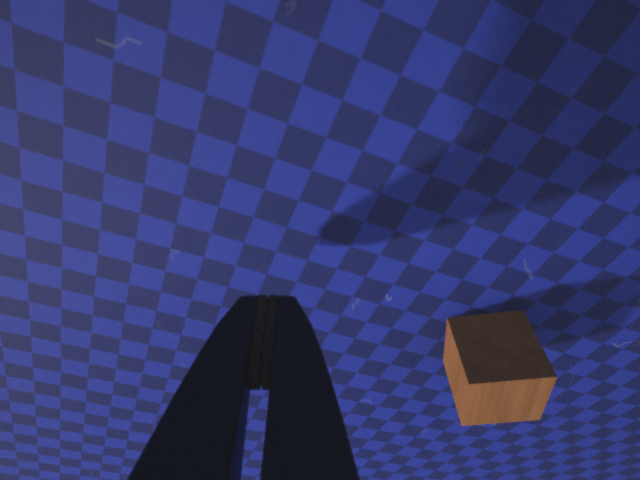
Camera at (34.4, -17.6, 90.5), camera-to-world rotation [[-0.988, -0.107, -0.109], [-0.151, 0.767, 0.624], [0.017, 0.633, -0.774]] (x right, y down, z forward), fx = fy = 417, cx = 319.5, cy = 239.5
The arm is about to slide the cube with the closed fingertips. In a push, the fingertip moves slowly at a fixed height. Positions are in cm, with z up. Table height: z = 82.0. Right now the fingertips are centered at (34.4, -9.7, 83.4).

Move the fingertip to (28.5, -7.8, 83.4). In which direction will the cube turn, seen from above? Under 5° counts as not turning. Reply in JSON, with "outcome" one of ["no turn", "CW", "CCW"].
{"outcome": "CW"}

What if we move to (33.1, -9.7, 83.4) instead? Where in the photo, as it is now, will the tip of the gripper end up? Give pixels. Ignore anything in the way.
(318, 306)

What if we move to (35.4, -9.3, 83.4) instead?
(229, 308)

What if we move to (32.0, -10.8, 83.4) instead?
(371, 279)

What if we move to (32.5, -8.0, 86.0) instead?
(334, 441)
